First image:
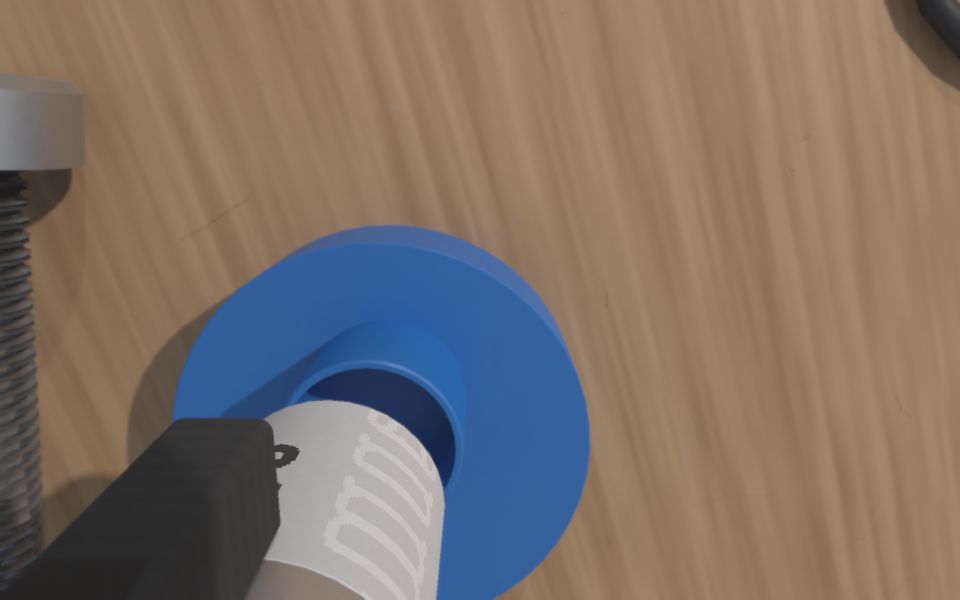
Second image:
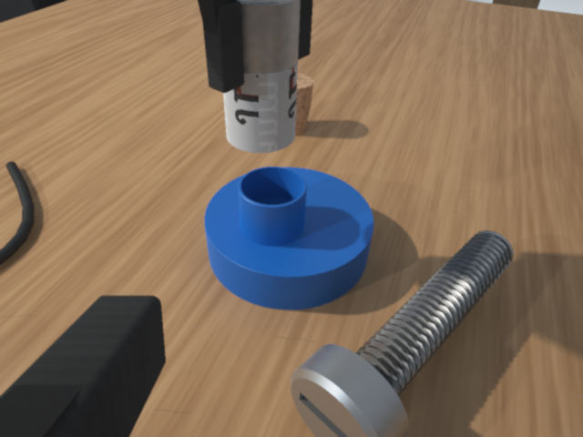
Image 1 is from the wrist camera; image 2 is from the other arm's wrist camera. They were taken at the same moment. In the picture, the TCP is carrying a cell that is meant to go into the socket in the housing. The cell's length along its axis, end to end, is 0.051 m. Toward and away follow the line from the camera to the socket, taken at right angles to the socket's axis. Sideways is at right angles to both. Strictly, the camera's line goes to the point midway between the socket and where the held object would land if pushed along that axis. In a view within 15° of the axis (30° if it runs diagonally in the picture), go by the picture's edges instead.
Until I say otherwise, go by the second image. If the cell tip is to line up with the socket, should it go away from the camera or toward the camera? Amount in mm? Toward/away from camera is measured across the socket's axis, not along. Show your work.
The second image: leading end at [260, 135], socket at [272, 185]
The first image: leading end at [333, 502], socket at [369, 449]
Let g be the gap along the axis, d the offset away from the second image's camera, and s the offset to the right in the second image
s ≈ -4.5 mm
In the second image it looks 18.8 mm out along the axis: 0.81 g + 0.59 d + 0.01 s = 18.8
In the first image it looks -2.0 mm across the axis (right is positive): 0.86 d - 0.5 s = -2.0
Solving: g = 26.9 mm, d = -4.9 mm
=> Away, 4.9 mm
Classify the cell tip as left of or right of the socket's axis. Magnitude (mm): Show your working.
Leading end at [260, 135], socket at [272, 185]
Gap along the axis ≈ 26.9 mm
Pushed straight in, it lands at [261, 192]
Its miss has a component of 10.7 px left
Scale that way ≈ 2.36 px/mm
Offset = 10.7 / 2.36 = 4.5 mm
=> Left, 4.5 mm
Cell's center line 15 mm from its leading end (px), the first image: [302, 584]
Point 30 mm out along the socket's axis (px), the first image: [329, 568]
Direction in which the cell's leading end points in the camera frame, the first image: [0.00, -0.25, 0.97]
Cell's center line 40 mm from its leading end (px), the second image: [258, 26]
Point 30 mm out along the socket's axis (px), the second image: [272, 122]
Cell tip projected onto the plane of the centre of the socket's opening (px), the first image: [369, 410]
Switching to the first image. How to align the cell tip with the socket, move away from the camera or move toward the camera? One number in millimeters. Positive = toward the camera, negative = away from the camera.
-6.4
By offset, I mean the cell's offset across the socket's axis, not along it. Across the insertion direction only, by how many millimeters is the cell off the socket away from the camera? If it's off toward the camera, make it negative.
-6.4 mm
